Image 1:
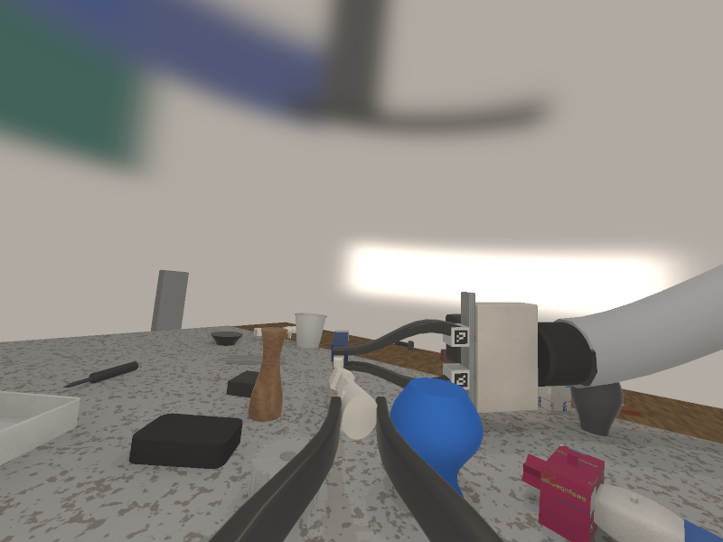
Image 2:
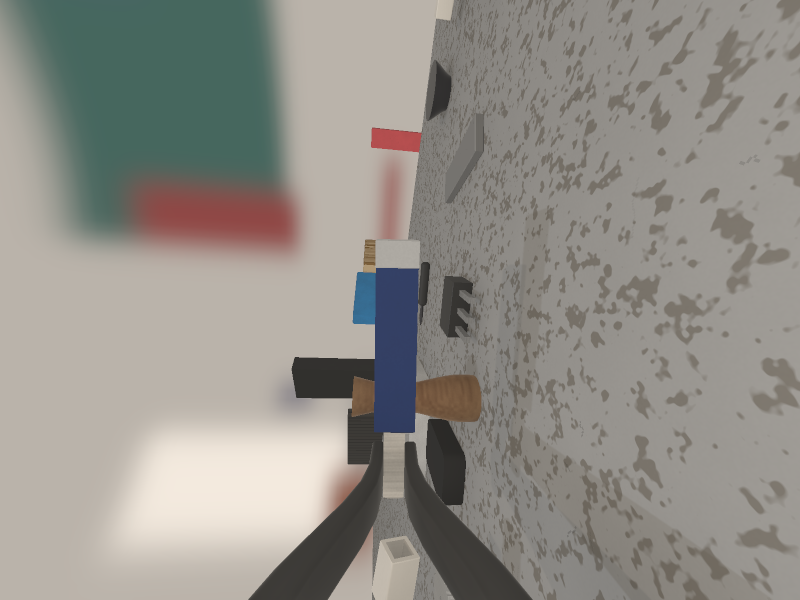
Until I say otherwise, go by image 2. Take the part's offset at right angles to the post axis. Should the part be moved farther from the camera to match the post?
Yes

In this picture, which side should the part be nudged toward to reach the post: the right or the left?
It should be nudged toward the left.

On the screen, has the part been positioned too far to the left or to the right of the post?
It has been positioned too far to the right.

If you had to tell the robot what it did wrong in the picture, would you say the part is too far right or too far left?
I'd say it's too far right.

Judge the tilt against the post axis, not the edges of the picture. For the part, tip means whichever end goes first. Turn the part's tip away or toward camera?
toward

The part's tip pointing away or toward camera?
away

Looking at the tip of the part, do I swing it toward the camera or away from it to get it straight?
Toward

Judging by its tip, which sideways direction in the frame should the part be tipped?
Left
